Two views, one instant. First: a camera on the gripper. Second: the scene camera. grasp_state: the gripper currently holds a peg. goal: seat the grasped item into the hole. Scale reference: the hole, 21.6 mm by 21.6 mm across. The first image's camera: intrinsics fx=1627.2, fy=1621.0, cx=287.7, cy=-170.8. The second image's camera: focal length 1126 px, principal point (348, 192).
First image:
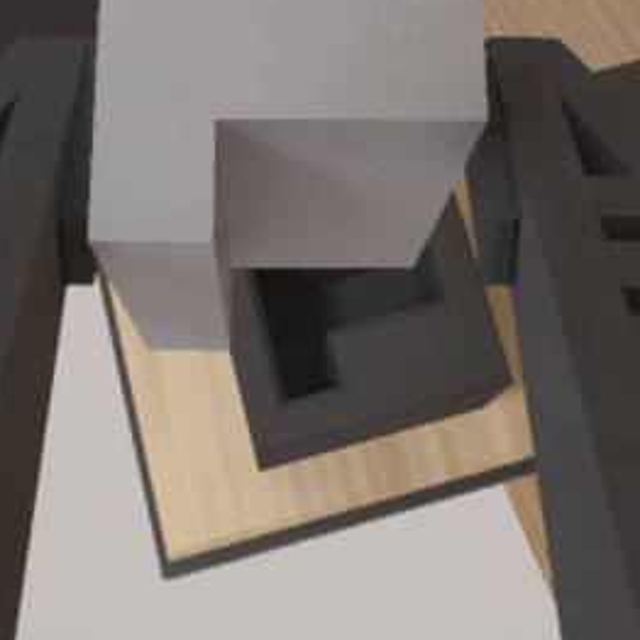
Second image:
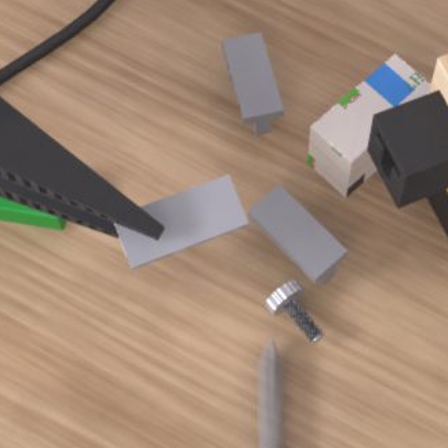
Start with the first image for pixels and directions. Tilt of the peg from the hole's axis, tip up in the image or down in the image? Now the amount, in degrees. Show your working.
Tip at (282, 216)
30 mm back along its center line: (286, 126)
If it were straight, that would be at (283, 122)
The difference has a component of 4.8 px down in the image
At about 15.1 px/mm, that's 4.8 / 15.1 = 0.3 mm
Its rear end leans asin(0.3 / 30) = 1° that way, so its tip points up in the image
Answer: 1° up

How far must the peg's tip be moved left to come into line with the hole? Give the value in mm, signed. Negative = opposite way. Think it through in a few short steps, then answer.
Tip at (282, 216), hole at (349, 285)
Gap along the axis ≈ 66.5 mm
Pushed straight in, it lands at (280, 330)
Its miss has a component of 69.8 px left
Scale that way ≈ 8.37 px/mm
Offset = 69.8 / 8.37 = 8.3 mm
Answer: -8.3

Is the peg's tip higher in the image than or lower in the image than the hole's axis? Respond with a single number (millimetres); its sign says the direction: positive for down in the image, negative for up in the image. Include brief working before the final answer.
Tip at (282, 216), hole at (349, 285)
Gap along the axis ≈ 66.5 mm
Pushed straight in, it lands at (280, 330)
Its miss has a component of 45.2 px down in the image
Scale that way ≈ 8.61 px/mm
Offset = 45.2 / 8.61 = 5.2 mm
Answer: 5.2

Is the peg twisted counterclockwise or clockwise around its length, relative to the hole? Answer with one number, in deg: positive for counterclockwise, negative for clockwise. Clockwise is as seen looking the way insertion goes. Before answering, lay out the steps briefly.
Across its tip, its midline runs from (152, 216) to (411, 216)
Matched to the hole, that would run from (155, 250) to (405, 183)
So it's rolled about 15° clockwise
Answer: -15
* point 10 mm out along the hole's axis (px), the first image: (353, 271)
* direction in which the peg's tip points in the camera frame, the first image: [-0.01, 0.41, 0.91]
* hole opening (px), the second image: (385, 162)
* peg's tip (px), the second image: (236, 203)
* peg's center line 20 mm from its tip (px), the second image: (190, 221)
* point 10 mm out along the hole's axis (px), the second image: (364, 171)
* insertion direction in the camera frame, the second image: [0.90, -0.35, 0.24]
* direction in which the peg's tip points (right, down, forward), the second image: [0.91, -0.35, 0.23]
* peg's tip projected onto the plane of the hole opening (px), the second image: (384, 146)

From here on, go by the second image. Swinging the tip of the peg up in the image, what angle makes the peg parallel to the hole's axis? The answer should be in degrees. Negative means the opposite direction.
1

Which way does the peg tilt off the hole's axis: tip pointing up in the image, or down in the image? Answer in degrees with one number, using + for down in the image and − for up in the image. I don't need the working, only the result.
1
